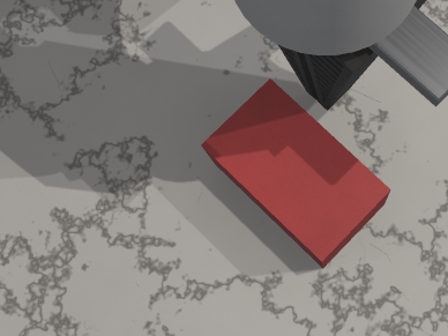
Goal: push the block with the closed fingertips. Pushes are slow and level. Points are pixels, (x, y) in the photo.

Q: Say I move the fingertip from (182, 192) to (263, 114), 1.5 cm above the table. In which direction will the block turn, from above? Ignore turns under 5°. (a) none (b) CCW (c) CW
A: c
